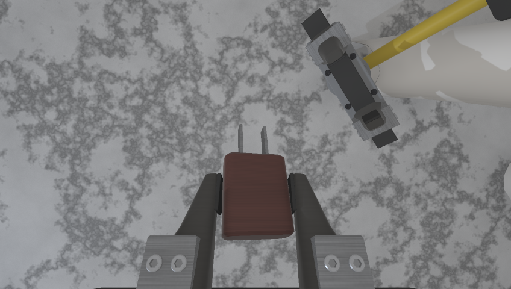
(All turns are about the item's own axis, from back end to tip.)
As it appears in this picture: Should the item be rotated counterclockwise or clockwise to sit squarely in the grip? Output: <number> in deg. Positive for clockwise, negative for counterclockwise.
-12
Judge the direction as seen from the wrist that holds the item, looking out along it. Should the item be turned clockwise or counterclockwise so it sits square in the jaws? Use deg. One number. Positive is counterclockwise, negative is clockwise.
12
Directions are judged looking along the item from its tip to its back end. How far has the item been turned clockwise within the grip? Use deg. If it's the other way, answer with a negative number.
-12
